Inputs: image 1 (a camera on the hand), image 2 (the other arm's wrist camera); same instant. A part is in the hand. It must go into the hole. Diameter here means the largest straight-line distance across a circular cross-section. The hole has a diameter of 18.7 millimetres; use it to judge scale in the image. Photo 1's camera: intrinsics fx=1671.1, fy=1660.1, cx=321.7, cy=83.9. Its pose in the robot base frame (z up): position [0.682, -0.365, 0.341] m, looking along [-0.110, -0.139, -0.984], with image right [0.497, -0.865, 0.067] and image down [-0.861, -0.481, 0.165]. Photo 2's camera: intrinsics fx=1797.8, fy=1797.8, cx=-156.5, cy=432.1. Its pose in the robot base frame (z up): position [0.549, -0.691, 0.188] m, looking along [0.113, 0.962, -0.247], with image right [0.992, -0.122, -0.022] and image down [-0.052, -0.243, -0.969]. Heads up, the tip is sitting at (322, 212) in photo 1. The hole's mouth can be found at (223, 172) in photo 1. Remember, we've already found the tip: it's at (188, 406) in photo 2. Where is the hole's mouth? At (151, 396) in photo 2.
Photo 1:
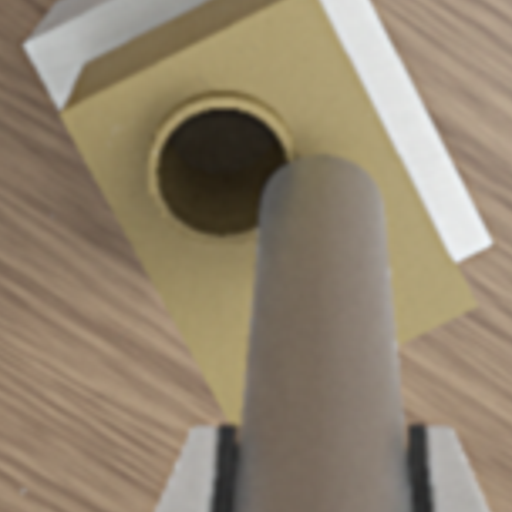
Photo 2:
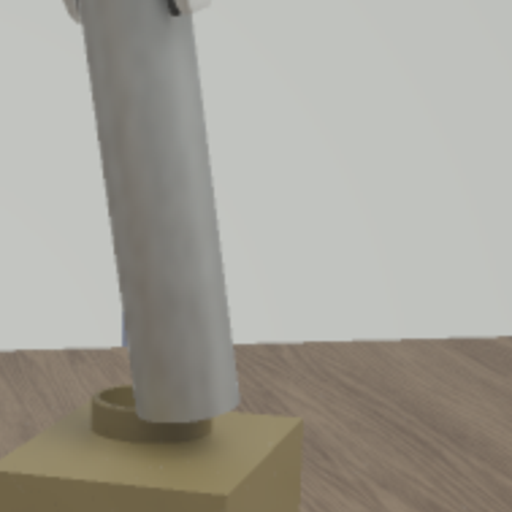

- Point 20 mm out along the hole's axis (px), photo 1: (224, 206)
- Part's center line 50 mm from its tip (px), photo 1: (322, 384)
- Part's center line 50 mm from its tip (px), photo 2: (148, 111)
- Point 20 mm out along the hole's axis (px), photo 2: (154, 284)
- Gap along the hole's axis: 1.5 mm
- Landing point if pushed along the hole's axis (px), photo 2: (187, 415)
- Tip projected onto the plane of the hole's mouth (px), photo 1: (321, 209)
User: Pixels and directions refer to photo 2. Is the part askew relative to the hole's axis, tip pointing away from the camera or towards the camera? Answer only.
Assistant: Away
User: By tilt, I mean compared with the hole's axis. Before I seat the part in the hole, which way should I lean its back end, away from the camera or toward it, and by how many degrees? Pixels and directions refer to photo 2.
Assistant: Away from the camera, by 4 degrees.
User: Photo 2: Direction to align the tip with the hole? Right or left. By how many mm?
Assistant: Left, 6.2 mm
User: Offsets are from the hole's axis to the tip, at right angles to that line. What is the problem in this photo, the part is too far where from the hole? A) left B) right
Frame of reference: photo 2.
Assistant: B
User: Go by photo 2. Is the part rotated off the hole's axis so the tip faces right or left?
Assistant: Right
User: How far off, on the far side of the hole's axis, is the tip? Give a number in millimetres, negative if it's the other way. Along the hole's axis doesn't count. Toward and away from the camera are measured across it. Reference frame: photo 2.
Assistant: -13.4
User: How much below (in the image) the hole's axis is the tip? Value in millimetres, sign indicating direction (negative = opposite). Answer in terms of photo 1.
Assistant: 5.6
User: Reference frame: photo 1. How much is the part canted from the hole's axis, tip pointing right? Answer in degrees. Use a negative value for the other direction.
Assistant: 4
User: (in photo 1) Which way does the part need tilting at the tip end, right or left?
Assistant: Left
